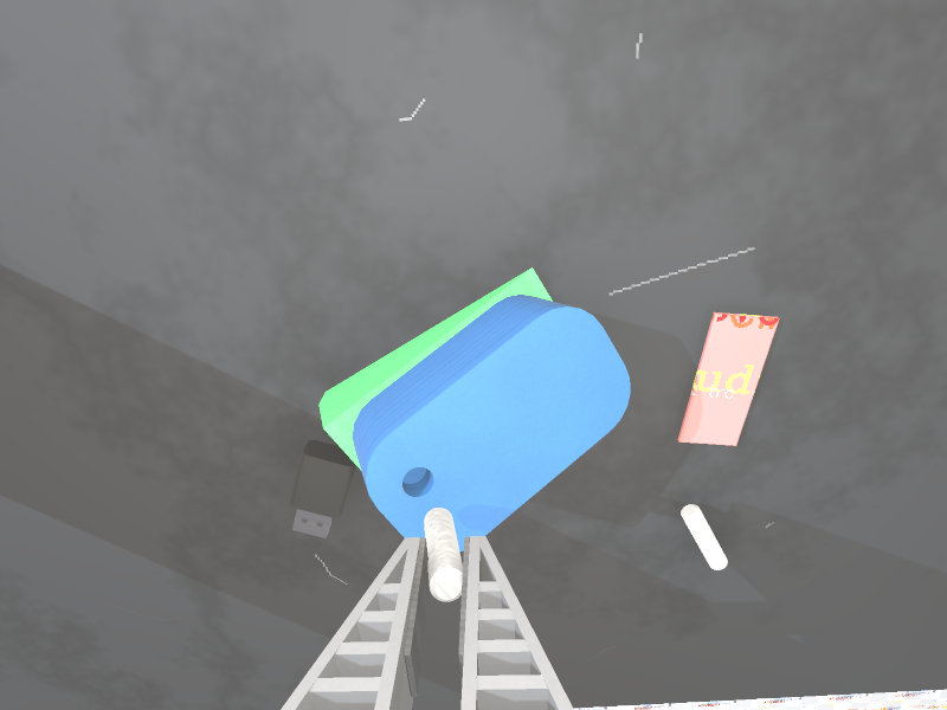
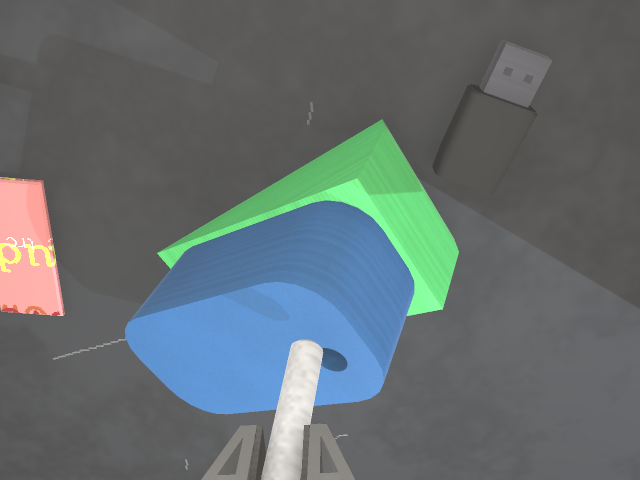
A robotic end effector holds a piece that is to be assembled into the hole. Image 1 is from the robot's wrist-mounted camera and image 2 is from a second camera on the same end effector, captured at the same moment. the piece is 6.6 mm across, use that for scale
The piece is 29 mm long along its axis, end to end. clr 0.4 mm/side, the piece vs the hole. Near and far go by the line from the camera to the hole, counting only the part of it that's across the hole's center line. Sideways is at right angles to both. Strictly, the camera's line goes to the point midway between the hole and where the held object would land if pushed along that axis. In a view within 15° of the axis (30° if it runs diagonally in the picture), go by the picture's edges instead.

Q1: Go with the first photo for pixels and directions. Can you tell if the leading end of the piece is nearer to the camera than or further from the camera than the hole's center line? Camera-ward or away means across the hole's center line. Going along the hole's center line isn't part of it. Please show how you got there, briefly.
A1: The first photo: leading end at (438, 519), hole at (418, 482)
The second photo: leading end at (307, 345), hole at (331, 359)
Let g be the gap along the axis, d the offset away from the first photo's camera, and s the offset to the right in the first photo
s ≈ 0.1 mm
In the first photo it looks 9.7 mm out along the axis: 0.47 g + 0.88 d = 9.7
In the second photo it looks -0.7 mm out along the axis: 0.82 g - 0.45 d + 0.34 s = -0.7
Solving: g = 4.0 mm, d = 8.9 mm
Answer: Further
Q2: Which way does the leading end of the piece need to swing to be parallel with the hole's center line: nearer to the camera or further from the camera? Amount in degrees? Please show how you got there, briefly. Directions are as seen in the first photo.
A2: Leading end at (438, 519)
20 mm back along its center line: (444, 562)
If it were straight, that would be at (464, 568)
The difference has a component of 14.1 px nearer to the camera
At about 4.27 px/mm, that's 14.1 / 4.27 = 3.3 mm
Its back end leans asin(3.3 / 20) = 9° that way, so its leading end points further from the camera
Answer: Nearer, 9°
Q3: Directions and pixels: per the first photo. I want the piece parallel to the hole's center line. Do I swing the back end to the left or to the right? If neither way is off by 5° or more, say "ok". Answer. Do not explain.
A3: Right
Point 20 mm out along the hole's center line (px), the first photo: (440, 524)
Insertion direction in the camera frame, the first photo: [-0.32, -0.22, 0.92]
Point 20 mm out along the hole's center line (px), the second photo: (296, 440)
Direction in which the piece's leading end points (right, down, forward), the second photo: [0.16, -0.72, 0.67]
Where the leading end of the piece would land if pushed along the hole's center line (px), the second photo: (314, 331)
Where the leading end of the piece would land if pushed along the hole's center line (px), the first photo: (434, 511)
